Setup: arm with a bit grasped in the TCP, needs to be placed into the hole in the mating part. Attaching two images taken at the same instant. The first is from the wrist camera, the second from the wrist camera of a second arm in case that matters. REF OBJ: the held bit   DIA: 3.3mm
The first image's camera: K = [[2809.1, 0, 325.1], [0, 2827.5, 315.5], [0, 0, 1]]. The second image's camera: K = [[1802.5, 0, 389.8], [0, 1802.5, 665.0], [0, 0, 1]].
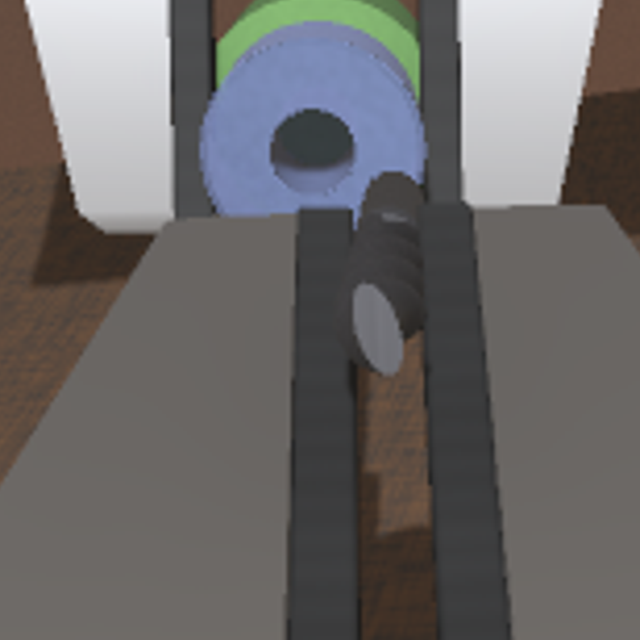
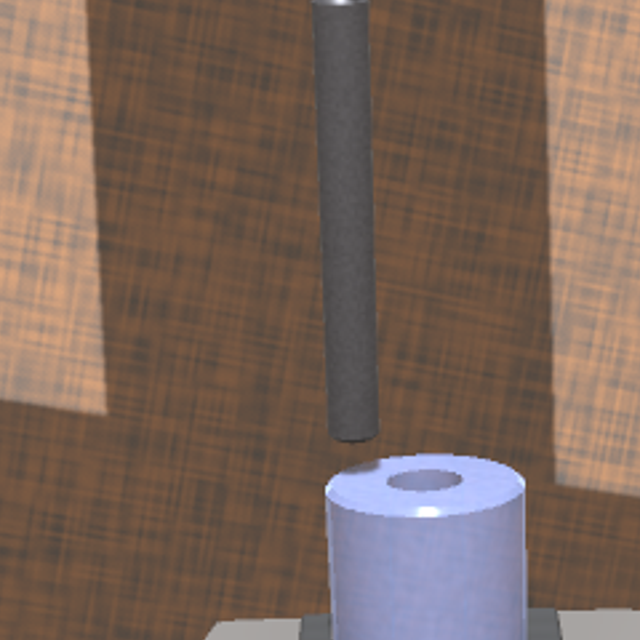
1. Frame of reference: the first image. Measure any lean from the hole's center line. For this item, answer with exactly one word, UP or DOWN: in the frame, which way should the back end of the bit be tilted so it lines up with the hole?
DOWN
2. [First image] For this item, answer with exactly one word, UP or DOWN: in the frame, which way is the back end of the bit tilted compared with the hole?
UP
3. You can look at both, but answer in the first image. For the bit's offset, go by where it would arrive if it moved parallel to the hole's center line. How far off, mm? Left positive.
-4.5 mm
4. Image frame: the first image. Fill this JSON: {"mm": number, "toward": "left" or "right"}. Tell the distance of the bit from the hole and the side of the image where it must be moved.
{"mm": 4.5, "toward": "left"}
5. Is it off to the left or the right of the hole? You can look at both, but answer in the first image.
right
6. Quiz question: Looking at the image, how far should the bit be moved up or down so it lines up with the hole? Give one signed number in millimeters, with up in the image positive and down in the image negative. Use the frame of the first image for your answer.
+2.4 mm
